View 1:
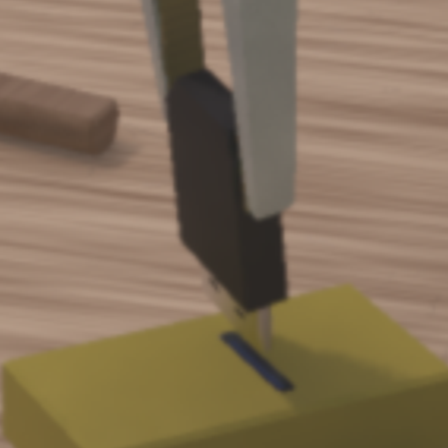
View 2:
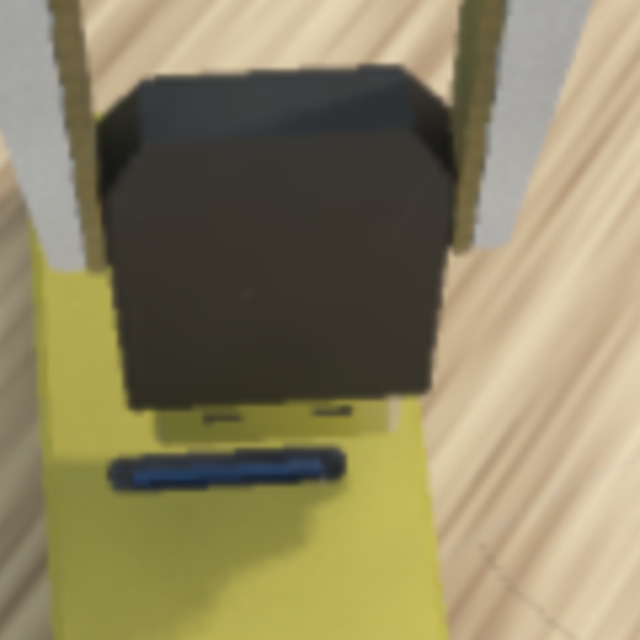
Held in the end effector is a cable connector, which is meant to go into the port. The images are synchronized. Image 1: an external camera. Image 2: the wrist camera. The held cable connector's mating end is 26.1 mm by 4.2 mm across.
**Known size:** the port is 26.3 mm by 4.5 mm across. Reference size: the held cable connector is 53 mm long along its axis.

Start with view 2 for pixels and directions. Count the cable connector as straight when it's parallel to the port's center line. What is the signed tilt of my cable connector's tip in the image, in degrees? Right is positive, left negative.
6°
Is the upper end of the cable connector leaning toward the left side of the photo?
Yes
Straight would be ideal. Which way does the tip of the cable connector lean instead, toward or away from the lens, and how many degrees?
Toward the lens, 8°
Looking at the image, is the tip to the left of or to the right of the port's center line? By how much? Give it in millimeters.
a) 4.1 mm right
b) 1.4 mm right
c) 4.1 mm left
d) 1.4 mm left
a
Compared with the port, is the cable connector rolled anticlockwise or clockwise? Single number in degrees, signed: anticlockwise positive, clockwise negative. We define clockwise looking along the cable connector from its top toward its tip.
-2
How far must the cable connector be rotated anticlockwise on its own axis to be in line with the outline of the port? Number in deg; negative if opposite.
2
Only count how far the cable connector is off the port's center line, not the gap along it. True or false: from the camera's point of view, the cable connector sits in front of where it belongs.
False
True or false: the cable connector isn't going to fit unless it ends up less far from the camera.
True
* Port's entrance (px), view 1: [256, 361]
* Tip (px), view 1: [238, 318]
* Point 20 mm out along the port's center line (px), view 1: [259, 273]
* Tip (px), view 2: [276, 424]
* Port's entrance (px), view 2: [227, 468]
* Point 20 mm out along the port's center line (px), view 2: [240, 399]
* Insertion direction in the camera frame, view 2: [-0.03, 0.27, 0.96]
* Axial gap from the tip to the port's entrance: 7.9 mm
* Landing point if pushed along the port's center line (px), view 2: [269, 451]
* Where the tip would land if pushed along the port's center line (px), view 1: [237, 352]
